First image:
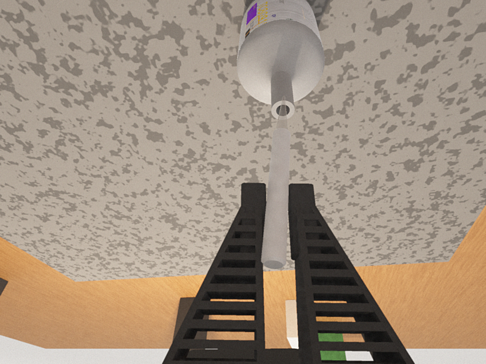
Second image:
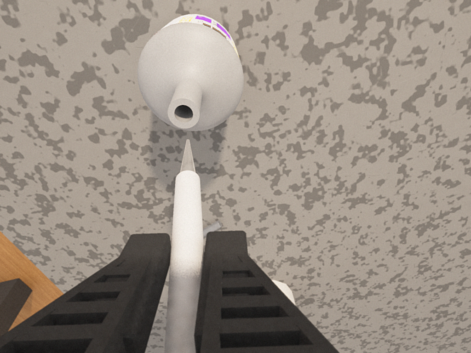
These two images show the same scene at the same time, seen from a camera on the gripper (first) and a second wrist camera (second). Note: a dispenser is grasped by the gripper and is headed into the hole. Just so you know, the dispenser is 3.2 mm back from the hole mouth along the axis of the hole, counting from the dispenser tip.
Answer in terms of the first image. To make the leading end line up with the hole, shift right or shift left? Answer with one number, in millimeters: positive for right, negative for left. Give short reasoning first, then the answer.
Leading end at (283, 96), hole at (282, 110)
Gap along the axis ≈ 3.2 mm
Pushed straight in, it lands at (283, 93)
Its miss has a component of 1.9 px right
Scale that way ≈ 1.68 px/mm
Offset = 1.9 / 1.68 = 1.1 mm
So: -1.1
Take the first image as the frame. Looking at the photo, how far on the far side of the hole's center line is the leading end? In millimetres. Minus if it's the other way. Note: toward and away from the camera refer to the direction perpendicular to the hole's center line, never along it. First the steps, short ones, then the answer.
The first image: leading end at (283, 96), hole at (282, 110)
The second image: leading end at (187, 140), hole at (183, 113)
Let g be the gap along the axis, d the offset away from the first image's camera, and s the offset to the right in the first image
s ≈ 1.1 mm
In the first image it looks -7.6 mm out along the axis: 0.59 g + 0.81 d = -7.6
In the second image it looks 11.3 mm out along the axis: 0.37 g - 0.81 d + 0.45 s = 11.3
Solving: g = 3.3 mm, d = -11.8 mm
So: -11.8
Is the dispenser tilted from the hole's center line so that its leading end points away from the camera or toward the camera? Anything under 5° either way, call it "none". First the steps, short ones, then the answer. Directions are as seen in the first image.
If it were straight, the dispenser would be seen about 34° from end-on
It's seen about 33° from end-on
Its back end leans 34 - 33 = 1° toward the camera, so its leading end points away from the camera
So: none
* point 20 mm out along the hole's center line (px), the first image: (284, 131)
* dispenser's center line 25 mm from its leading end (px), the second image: (187, 168)
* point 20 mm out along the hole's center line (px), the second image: (179, 132)
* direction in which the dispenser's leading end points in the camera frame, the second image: [-0.14, -0.56, 0.82]
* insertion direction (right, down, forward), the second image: [-0.06, -0.56, 0.83]
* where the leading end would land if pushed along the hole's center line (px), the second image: (188, 137)
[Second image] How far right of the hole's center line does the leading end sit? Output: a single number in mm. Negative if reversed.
+4.3
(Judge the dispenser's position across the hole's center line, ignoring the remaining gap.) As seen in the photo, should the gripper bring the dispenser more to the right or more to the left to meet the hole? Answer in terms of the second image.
It should bring it more to the left.
